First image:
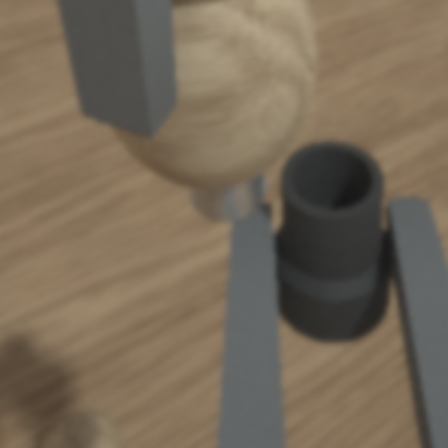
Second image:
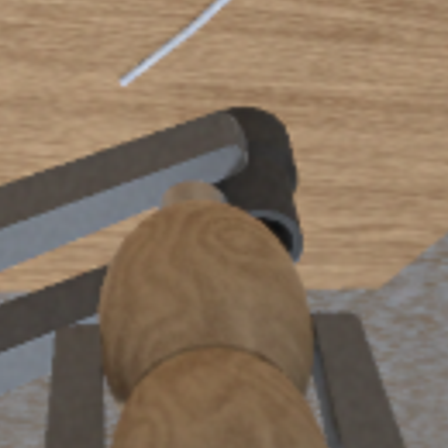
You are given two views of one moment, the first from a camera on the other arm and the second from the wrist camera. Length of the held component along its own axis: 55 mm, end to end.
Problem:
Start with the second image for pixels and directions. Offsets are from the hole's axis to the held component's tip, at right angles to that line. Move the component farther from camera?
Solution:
Yes

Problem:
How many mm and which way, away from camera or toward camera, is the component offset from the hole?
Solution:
11.6 mm toward the camera.

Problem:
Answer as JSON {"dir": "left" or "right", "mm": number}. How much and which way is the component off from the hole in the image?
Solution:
{"dir": "left", "mm": 8.6}

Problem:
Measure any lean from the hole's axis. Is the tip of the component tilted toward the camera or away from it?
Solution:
away

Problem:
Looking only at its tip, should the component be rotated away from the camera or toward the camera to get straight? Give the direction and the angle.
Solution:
Toward the camera, 5°
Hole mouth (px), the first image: (331, 178)
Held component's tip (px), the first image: (228, 193)
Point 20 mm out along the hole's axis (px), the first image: (332, 60)
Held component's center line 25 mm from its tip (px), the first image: (200, 38)
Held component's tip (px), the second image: (192, 207)
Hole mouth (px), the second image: (257, 244)
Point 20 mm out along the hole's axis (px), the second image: (277, 353)
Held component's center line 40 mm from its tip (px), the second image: (215, 434)
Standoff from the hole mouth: 2.4 mm
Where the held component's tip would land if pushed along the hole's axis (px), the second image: (190, 195)
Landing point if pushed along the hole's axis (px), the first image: (229, 207)
